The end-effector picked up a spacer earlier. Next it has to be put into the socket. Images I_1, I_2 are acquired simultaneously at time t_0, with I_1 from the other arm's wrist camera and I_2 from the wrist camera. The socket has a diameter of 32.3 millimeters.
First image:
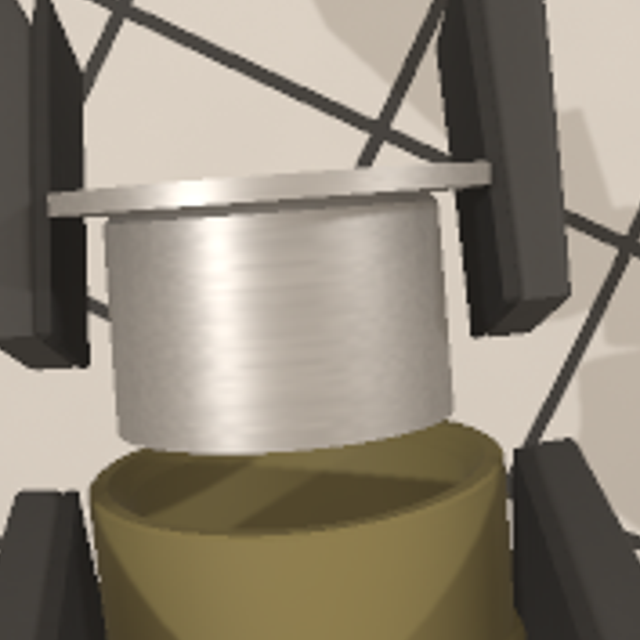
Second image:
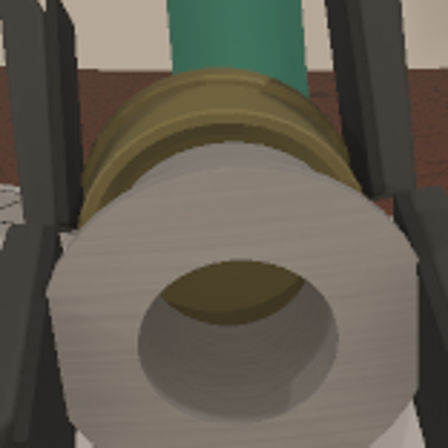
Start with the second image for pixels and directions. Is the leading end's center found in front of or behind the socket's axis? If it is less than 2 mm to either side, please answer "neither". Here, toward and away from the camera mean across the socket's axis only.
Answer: neither
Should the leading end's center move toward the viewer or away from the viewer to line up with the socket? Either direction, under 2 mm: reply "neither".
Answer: neither
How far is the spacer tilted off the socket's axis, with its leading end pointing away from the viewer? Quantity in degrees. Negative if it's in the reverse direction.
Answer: -5
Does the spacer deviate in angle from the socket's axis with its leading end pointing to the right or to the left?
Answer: Right
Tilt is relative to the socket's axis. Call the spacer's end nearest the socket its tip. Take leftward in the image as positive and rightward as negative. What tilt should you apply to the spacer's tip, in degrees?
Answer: 2°
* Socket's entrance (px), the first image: (295, 466)
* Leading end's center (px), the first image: (286, 421)
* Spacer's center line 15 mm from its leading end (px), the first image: (274, 265)
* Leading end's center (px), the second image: (230, 255)
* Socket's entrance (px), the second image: (225, 252)
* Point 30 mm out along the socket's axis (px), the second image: (239, 348)
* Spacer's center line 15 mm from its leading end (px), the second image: (235, 311)
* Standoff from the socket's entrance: 5.0 mm
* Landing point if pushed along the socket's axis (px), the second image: (228, 242)
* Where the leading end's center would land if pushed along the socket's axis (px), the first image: (290, 470)
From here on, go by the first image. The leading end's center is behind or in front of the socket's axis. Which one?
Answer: In front
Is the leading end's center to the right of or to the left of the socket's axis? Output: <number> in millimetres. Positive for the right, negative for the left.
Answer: -0.5
